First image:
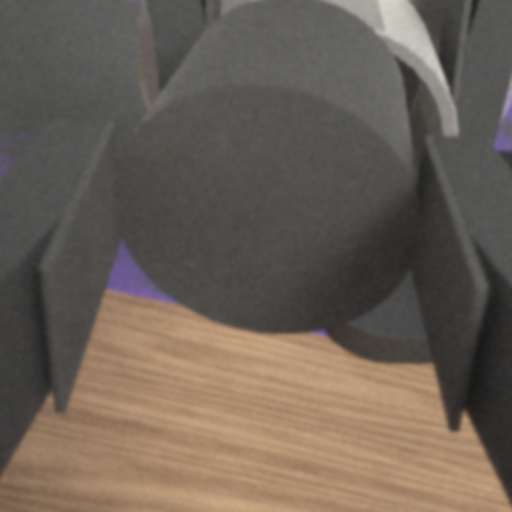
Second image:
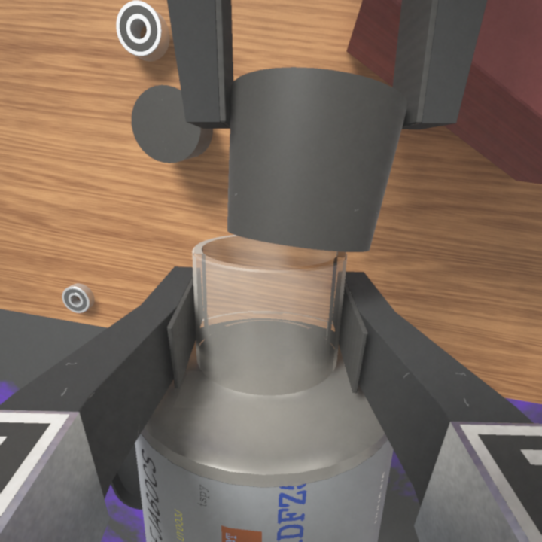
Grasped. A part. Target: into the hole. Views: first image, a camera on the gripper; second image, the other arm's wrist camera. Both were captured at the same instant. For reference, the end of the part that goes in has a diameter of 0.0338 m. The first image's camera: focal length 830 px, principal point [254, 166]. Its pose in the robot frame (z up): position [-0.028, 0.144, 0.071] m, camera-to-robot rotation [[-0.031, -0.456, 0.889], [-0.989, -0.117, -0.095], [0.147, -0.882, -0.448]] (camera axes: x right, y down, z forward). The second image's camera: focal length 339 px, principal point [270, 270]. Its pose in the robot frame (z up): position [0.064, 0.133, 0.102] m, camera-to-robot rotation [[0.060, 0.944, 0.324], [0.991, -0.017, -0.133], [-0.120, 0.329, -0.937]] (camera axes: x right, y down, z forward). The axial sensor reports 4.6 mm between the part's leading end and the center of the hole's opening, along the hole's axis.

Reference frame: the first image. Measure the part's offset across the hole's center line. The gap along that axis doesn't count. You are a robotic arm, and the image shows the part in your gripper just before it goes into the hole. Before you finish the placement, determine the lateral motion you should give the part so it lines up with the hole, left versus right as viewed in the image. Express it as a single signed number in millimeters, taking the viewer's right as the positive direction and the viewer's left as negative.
+5.5 mm

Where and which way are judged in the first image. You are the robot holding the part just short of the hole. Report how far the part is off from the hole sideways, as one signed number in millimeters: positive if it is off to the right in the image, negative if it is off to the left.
-5.5 mm

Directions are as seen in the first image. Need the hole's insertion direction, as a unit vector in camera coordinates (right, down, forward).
[0.06, -0.48, 0.88]

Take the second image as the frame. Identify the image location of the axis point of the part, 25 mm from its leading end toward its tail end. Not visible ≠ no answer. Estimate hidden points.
[314, 121]

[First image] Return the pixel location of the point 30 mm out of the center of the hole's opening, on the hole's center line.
[335, 257]

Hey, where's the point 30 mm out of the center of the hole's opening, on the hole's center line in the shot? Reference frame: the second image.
[273, 120]

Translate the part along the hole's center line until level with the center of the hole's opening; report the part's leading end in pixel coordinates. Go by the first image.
[293, 87]

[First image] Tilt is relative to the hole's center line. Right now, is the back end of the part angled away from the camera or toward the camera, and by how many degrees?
Away from the camera, 5.4 degrees

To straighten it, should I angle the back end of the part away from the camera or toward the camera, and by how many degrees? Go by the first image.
Toward the camera, 5.4 degrees

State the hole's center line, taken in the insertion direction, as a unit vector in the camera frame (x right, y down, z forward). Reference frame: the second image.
[-0.03, 0.95, 0.30]

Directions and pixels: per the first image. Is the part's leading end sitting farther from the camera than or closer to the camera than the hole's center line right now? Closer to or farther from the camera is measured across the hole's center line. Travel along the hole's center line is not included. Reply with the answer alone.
Closer

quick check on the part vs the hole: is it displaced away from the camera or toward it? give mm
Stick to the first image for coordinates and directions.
toward the camera, 9.6 mm

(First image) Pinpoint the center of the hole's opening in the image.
[330, 144]

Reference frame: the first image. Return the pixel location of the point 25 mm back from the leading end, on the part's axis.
[267, 203]

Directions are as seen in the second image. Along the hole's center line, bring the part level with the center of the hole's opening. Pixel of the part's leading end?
[296, 258]

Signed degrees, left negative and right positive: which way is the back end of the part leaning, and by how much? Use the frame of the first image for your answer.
-6.0°

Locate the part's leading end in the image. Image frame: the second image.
[297, 238]

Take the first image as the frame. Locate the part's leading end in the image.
[292, 99]

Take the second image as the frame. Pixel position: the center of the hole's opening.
[269, 248]
